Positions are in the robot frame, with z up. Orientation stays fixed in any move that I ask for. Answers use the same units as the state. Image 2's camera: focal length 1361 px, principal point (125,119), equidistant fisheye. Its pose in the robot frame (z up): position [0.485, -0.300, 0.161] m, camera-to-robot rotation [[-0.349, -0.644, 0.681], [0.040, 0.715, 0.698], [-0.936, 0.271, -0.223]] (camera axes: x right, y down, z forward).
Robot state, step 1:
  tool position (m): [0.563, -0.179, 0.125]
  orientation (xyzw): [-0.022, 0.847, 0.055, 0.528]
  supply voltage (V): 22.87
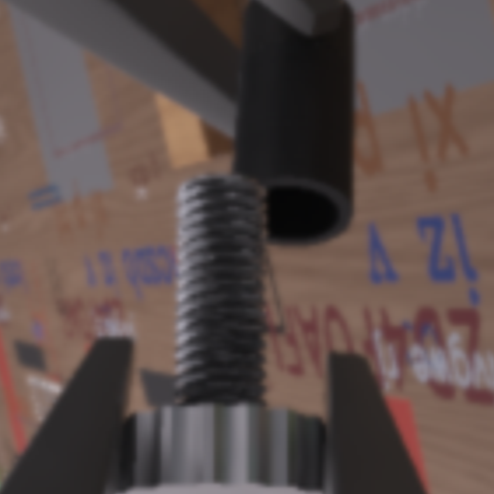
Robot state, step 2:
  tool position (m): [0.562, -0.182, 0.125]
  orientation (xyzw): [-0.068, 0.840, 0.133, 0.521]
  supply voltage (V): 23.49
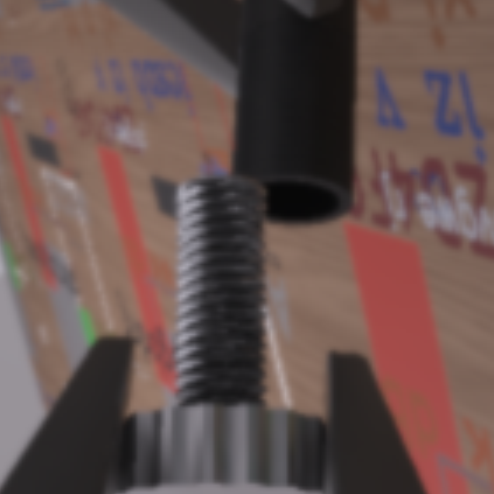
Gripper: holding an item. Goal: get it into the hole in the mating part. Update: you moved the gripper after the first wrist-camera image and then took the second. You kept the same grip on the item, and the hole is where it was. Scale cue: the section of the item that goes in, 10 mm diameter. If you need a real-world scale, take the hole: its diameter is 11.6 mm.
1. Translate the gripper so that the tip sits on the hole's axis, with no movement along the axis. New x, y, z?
[0.561, -0.175, 0.117]

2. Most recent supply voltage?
23.49 V
